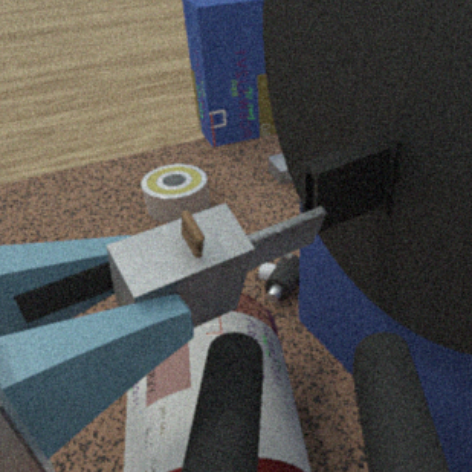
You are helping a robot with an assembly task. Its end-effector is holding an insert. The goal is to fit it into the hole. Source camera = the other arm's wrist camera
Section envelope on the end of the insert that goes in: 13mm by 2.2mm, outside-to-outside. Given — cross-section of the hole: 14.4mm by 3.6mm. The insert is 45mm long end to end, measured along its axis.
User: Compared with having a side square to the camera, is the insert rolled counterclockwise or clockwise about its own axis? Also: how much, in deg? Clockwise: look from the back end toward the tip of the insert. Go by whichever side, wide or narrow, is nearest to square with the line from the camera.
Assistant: counterclockwise, 25°

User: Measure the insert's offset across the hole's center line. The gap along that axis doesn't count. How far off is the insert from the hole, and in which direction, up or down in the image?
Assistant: 6.3 mm down

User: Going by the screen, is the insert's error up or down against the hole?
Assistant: The error is down on the screen.

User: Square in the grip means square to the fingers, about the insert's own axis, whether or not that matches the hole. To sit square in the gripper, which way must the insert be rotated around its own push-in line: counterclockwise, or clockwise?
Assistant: It must be rotated counterclockwise, by 23 degrees.

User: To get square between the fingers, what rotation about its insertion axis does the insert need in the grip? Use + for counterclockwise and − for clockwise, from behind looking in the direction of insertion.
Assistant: 23°

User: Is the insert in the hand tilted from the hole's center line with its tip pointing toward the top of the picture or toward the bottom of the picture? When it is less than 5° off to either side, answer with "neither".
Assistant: neither

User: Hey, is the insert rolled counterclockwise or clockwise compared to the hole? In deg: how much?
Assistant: clockwise, 23°

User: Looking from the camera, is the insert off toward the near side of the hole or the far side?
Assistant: Near side

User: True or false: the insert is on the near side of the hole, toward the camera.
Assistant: True

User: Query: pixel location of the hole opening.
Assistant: [309, 199]

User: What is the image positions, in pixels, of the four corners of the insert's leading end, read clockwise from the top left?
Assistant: [321, 205], [327, 213], [312, 244], [307, 237]

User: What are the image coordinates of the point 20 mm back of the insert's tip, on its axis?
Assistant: [238, 257]

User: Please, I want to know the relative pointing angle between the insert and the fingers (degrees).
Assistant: 0°

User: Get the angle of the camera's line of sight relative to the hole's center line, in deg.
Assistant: 60°

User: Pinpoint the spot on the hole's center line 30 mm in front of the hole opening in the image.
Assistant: [201, 240]

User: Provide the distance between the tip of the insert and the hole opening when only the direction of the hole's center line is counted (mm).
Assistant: 7.9 mm

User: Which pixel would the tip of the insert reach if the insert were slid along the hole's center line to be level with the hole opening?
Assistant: [344, 214]
